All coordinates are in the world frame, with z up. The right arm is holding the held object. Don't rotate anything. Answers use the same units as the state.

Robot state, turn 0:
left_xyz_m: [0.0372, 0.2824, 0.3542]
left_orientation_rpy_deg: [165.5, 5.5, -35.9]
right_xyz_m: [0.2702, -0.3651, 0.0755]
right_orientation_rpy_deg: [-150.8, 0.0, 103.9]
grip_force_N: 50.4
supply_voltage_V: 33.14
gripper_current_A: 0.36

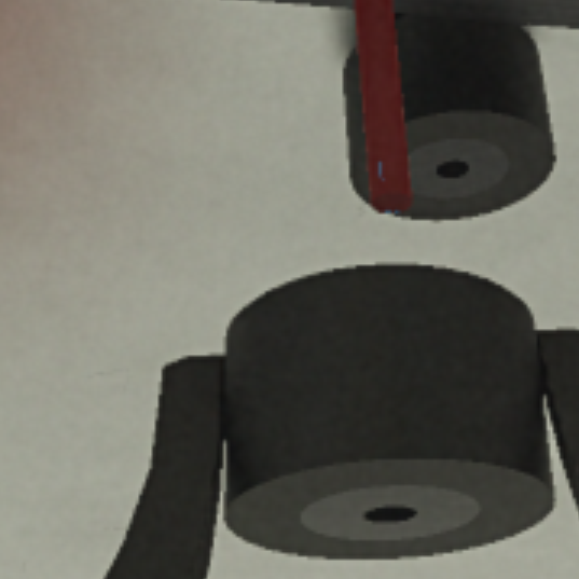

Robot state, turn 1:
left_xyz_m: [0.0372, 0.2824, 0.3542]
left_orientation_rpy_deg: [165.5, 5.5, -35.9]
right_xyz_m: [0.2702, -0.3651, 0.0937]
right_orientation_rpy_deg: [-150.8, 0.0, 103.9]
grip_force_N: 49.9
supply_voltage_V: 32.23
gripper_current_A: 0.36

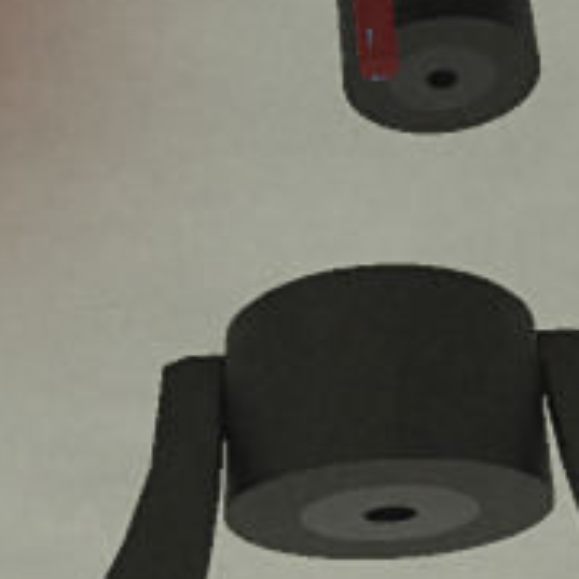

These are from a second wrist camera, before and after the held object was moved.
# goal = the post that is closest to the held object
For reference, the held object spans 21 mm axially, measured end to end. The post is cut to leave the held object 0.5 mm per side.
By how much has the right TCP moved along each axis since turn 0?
[0.0000, 0.0000, 0.0182]
